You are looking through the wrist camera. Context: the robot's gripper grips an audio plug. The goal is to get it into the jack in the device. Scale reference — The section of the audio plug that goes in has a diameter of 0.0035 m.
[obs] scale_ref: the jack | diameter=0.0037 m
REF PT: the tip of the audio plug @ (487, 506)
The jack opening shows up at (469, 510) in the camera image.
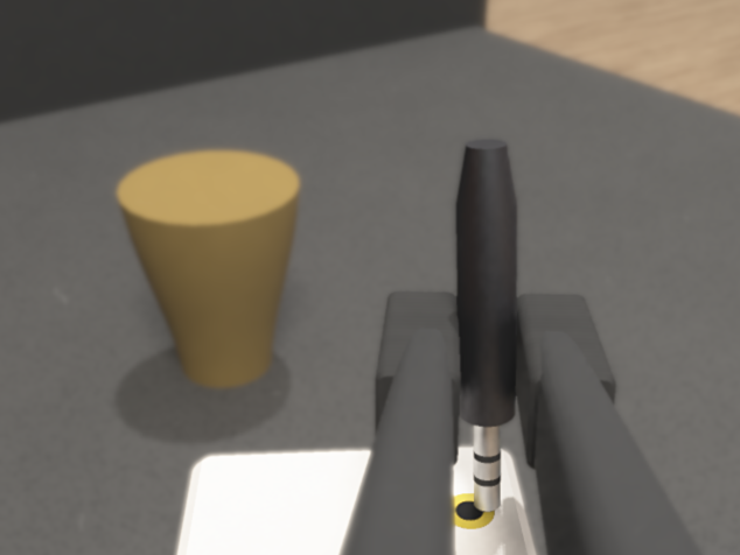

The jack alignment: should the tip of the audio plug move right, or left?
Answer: Left
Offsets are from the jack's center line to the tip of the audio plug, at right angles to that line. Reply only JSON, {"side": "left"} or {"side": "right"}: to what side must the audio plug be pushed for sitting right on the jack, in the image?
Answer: {"side": "left"}
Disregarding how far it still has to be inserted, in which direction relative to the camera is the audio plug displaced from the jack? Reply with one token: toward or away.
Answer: away
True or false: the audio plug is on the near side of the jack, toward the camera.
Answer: False
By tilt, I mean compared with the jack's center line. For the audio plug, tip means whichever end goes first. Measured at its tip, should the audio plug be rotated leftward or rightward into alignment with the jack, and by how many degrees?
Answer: Leftward, 3.9°
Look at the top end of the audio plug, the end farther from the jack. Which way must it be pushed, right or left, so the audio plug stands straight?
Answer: Right
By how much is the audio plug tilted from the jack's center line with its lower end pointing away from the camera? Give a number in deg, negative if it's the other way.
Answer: -7.6
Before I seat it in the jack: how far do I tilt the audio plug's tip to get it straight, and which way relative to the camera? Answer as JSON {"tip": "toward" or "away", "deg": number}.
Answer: {"tip": "away", "deg": 7.6}
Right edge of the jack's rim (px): (483, 512)
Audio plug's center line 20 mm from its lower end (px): (486, 369)
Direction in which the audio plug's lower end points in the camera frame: [0.03, 0.92, 0.39]
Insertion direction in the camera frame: [-0.03, 0.86, 0.52]
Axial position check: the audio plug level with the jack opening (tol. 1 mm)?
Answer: Yes
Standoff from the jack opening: 0 mm
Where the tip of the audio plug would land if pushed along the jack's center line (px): (487, 508)
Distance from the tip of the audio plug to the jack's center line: 2 mm
